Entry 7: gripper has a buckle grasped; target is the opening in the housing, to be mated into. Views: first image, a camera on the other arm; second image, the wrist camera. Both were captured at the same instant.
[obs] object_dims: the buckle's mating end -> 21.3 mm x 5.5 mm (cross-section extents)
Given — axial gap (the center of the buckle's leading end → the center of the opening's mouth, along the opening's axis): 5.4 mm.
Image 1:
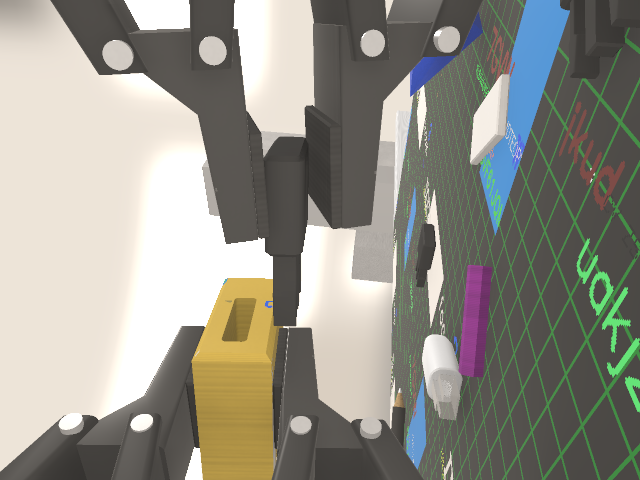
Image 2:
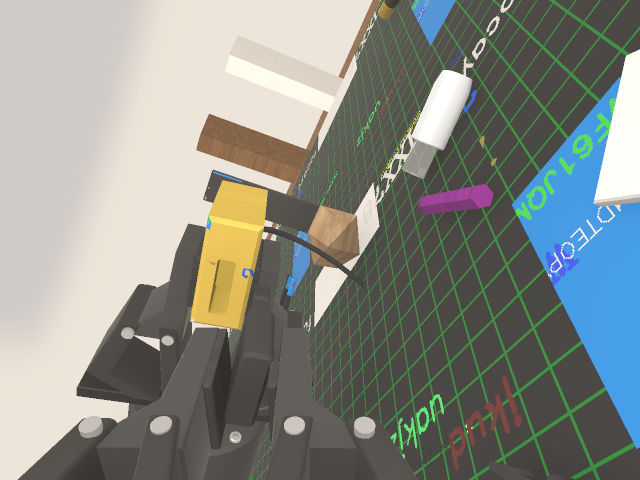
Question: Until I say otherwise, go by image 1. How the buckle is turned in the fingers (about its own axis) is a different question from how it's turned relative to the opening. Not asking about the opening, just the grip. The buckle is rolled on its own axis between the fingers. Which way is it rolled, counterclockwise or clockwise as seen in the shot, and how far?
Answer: Clockwise, 16°
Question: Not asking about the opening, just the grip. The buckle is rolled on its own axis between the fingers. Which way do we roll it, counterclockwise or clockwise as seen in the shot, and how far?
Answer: Counterclockwise, 16°
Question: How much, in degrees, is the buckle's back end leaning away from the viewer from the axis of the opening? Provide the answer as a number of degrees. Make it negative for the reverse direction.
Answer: 0
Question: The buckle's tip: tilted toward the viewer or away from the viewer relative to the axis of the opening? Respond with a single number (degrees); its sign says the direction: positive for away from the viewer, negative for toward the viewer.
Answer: 0
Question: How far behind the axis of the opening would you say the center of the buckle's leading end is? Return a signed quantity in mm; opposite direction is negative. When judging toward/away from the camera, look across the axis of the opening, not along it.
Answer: -4
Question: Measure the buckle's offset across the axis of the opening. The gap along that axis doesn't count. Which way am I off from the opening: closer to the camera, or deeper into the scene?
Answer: Closer to the camera.
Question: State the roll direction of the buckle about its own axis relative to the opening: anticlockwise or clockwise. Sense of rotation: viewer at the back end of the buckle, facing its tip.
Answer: clockwise
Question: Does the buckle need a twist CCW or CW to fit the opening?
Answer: It needs a 2° twist CCW.
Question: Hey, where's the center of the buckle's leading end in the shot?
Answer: (288, 306)
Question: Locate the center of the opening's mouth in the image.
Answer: (240, 318)
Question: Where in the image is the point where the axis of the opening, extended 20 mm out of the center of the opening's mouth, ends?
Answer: (237, 249)
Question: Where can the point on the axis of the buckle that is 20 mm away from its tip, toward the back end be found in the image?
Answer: (288, 234)
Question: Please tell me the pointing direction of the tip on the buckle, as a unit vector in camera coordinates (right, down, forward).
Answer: [-0.02, 0.93, 0.37]
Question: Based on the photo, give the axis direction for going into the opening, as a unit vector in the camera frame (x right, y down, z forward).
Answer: [-0.02, 0.93, 0.37]
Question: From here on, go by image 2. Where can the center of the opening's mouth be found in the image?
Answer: (221, 288)
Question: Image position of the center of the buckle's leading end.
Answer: (256, 309)
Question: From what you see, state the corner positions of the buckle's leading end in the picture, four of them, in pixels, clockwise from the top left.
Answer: (254, 284), (270, 287), (257, 333), (242, 330)
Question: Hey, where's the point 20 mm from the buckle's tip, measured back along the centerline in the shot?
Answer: (252, 344)
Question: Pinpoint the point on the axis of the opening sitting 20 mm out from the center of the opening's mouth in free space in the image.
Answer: (214, 319)
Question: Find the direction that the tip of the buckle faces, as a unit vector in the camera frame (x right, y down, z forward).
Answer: [-0.07, -0.40, 0.91]
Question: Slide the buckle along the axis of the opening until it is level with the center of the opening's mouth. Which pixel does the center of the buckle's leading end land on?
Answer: (256, 300)
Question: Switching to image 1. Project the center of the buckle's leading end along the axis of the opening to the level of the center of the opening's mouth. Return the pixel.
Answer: (288, 324)
